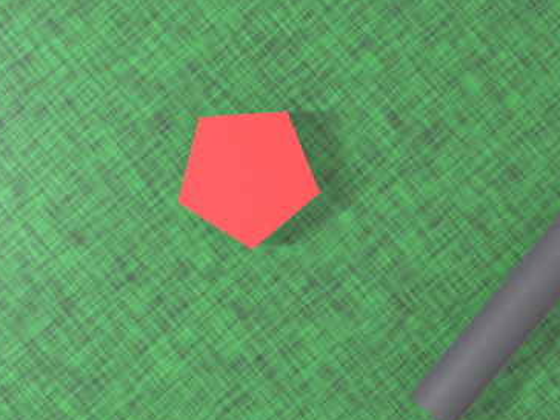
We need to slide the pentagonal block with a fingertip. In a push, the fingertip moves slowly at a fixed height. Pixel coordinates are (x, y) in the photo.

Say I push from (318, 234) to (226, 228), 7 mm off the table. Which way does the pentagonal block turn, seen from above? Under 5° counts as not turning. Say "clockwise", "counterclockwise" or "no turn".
clockwise

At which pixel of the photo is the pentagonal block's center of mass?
(246, 174)

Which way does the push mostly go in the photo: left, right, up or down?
left
